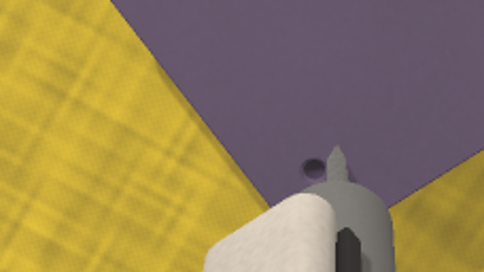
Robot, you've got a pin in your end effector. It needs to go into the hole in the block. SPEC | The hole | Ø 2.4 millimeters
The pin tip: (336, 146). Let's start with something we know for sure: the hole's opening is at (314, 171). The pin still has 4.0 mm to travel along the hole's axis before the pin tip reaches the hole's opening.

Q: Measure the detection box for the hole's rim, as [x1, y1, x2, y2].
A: [303, 161, 324, 180]

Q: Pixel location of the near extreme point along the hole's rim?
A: (315, 161)

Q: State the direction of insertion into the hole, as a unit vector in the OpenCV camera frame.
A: [0.06, -0.22, 0.97]

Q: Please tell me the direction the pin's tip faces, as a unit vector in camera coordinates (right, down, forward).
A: [0.00, -0.30, 0.95]

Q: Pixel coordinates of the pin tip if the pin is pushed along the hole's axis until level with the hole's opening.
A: (339, 130)

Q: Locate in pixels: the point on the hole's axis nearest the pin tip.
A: (311, 188)

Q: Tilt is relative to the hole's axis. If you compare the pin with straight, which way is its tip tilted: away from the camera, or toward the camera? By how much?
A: Toward the camera, 4.1 degrees

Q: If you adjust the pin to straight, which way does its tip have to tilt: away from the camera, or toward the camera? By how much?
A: Away from the camera, 4.1 degrees

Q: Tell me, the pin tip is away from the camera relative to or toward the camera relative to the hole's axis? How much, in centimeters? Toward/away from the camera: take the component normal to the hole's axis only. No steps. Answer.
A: Toward, 0.53 cm

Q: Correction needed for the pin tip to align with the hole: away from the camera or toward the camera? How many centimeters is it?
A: Away, 0.53 cm
